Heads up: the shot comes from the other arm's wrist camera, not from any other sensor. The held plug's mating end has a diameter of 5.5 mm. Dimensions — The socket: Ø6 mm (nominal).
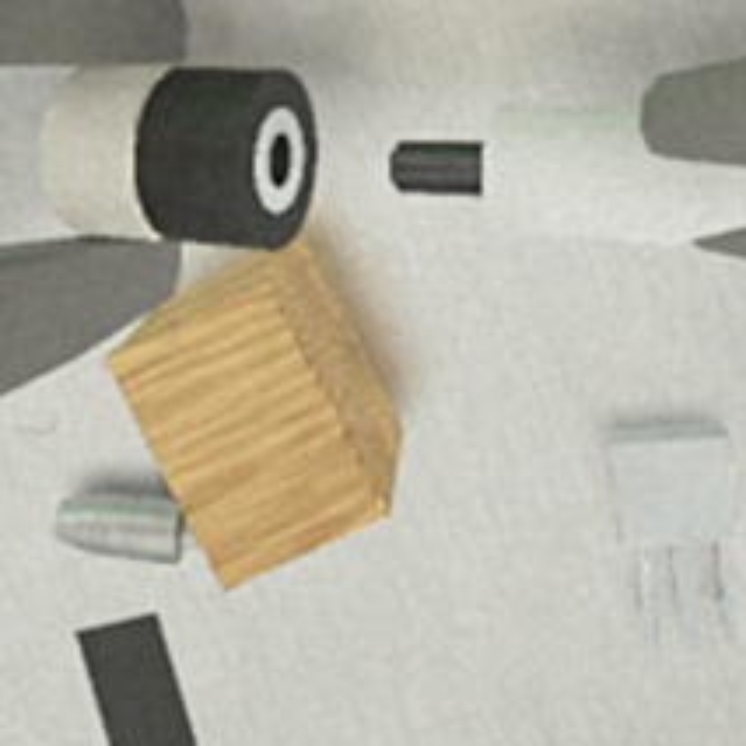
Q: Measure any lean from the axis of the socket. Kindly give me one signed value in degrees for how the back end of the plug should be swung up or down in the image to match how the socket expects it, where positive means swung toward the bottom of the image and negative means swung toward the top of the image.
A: +2°
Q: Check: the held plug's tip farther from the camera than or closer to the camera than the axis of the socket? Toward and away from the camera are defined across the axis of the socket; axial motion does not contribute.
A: Farther
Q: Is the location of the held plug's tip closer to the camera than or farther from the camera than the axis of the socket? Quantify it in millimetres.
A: Farther, 1.8 mm
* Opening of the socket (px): (279, 159)
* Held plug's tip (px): (394, 166)
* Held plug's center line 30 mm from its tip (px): (706, 175)
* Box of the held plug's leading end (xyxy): [387, 147, 401, 185]
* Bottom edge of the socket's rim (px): (278, 188)
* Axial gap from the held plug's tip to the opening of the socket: 12.0 mm
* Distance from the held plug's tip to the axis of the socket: 1.8 mm
